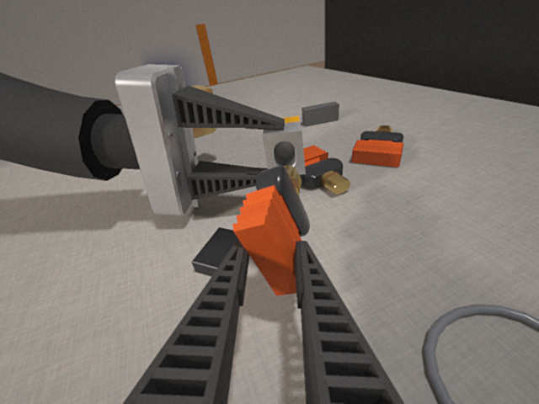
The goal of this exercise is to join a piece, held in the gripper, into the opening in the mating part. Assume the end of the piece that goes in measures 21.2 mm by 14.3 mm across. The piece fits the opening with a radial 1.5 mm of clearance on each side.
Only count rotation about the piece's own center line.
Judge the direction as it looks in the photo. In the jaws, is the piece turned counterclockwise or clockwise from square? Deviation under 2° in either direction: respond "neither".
counterclockwise

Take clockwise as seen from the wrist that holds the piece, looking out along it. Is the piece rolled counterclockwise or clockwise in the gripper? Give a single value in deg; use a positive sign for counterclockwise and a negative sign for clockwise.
26.0

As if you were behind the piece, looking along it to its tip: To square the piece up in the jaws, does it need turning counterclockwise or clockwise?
clockwise

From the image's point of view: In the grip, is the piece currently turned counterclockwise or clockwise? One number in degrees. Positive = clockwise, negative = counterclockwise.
-26.0
